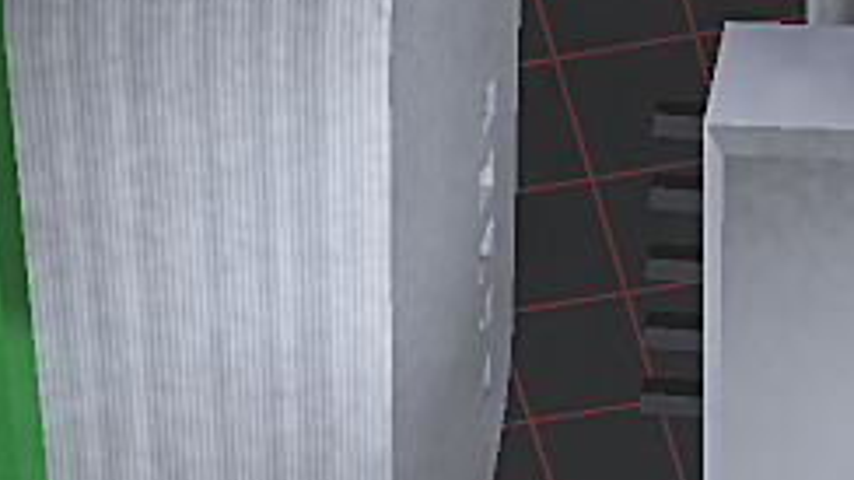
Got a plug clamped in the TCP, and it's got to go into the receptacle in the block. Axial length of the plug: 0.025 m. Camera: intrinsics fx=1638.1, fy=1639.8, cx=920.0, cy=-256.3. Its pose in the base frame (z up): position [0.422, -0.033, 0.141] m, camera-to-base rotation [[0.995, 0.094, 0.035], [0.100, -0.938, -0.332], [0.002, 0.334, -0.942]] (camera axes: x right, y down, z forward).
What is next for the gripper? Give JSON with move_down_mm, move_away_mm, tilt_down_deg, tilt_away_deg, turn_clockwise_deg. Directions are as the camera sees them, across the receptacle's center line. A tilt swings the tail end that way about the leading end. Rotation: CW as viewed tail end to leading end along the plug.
{"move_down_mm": 0.2, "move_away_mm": -0.2, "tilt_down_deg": 0, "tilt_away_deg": 0, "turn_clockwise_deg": 0}
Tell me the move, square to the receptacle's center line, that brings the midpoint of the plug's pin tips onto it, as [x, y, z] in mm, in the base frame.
[0.0, 0.0, 0.3]
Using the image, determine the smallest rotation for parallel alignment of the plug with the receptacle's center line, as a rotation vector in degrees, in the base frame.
[0, 0, 0]
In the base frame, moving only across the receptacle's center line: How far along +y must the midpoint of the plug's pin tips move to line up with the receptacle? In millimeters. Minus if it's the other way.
0
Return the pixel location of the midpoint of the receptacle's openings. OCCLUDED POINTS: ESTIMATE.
[486, 250]
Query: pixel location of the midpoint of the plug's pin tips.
[648, 260]
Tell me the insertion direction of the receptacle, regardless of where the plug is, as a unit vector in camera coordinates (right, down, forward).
[-0.99, -0.09, -0.04]
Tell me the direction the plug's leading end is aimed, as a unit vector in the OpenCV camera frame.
[-1.00, -0.09, -0.04]
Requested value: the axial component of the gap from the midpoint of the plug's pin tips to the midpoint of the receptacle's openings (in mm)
10 mm
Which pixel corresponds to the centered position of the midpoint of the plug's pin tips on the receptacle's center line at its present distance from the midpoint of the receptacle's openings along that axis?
[647, 263]
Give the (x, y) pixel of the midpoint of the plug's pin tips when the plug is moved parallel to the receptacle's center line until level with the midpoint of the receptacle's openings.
[487, 247]
